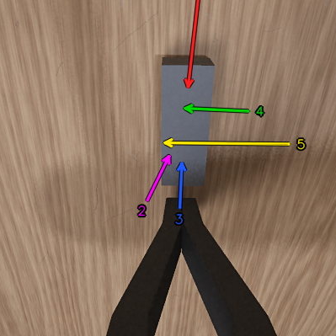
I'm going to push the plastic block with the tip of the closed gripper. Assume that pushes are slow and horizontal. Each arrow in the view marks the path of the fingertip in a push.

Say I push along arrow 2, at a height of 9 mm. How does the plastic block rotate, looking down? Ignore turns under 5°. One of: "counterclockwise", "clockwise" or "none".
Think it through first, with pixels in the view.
The push goes from [147, 200] to [169, 156].
In the view, it goes mostly up.
The center of mass is at [184, 125].
The push's line passes through the center of mass.
Pushing up, through the center of mass, slides it with almost no turn.
Answer: none
